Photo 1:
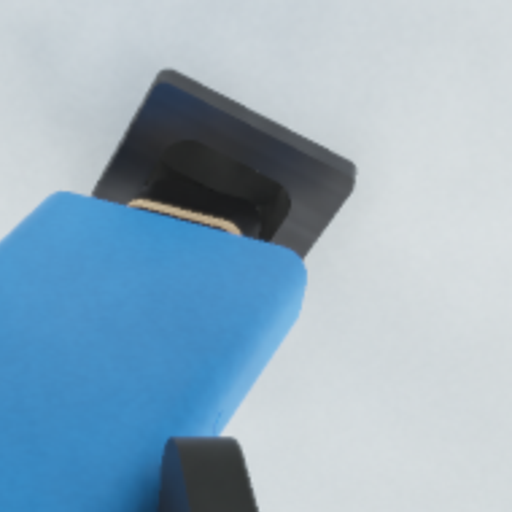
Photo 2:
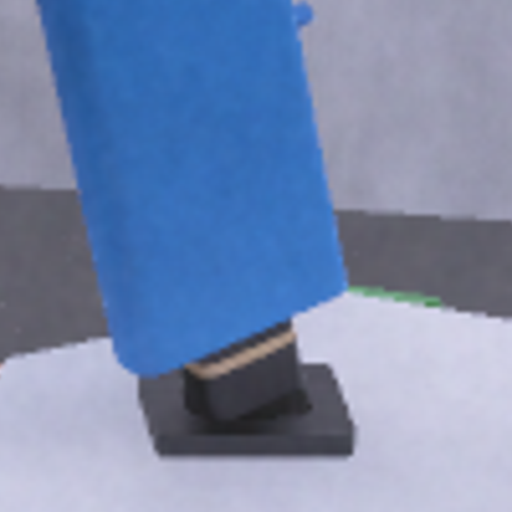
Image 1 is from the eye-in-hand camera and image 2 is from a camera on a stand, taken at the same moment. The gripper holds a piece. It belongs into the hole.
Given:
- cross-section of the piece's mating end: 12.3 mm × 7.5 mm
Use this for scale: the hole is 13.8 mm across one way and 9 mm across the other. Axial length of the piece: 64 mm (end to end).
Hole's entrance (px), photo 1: x=216, y=198
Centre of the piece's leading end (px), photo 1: x=200, y=221
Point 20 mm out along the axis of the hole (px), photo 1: x=188, y=315
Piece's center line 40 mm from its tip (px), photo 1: x=29, y=421
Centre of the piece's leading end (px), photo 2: x=247, y=395
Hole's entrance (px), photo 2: x=246, y=399
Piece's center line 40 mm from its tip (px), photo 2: x=178, y=61
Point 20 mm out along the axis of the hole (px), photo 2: x=259, y=232
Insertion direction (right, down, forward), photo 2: [-0.09, 0.87, 0.49]
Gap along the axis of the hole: 0.002 m
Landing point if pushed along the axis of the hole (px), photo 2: x=246, y=408
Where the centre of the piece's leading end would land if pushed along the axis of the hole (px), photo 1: x=202, y=213

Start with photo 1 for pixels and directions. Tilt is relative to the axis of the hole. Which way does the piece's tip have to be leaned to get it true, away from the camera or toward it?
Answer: Toward

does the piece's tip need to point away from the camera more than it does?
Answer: no

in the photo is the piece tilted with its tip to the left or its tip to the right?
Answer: right

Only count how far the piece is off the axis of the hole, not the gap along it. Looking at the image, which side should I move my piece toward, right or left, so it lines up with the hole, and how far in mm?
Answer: Right, 1 mm

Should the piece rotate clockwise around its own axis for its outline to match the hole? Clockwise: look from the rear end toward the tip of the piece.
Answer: Yes

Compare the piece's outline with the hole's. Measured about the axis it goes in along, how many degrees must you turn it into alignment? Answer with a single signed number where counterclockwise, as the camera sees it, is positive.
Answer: -22 degrees

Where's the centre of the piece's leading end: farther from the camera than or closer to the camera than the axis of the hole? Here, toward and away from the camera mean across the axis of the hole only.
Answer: Farther

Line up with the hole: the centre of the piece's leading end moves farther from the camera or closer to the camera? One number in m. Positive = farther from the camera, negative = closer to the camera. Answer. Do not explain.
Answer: -0.002

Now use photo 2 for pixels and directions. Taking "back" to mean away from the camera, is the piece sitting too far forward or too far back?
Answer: too far forward

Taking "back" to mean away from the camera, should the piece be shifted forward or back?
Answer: back
